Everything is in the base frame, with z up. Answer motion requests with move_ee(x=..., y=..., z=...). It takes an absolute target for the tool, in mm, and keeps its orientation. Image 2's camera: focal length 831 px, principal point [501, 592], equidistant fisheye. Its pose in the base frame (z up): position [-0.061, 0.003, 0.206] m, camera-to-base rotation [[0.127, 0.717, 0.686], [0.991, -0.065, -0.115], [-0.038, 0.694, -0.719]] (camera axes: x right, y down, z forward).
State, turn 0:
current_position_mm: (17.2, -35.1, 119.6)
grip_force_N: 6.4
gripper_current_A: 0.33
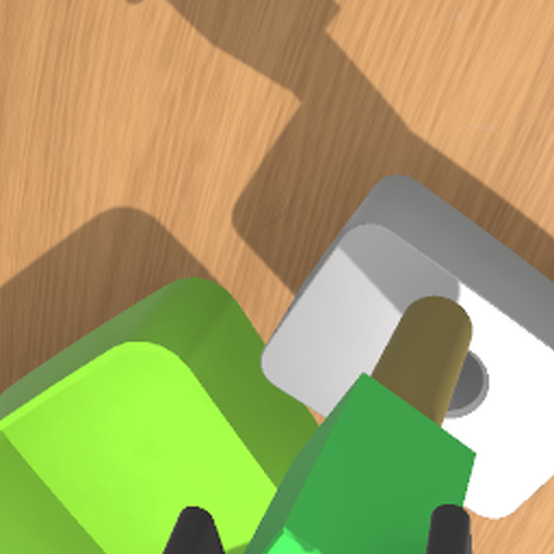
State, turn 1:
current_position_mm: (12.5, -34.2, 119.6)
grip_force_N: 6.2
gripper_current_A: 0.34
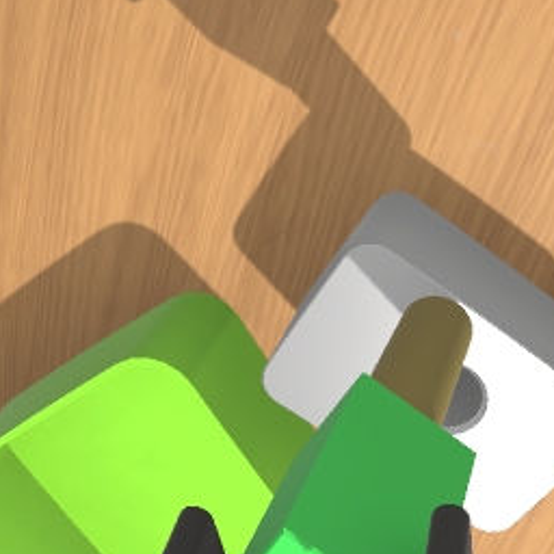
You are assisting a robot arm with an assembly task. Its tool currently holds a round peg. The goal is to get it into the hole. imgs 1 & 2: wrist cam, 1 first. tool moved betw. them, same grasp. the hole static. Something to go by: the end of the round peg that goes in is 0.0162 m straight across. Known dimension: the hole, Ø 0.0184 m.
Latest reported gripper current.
0.34 A
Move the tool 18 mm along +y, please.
move_ee(x=12.5, y=-16.2, z=119.6)
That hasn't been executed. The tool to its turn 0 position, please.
move_ee(x=17.2, y=-35.1, z=119.6)
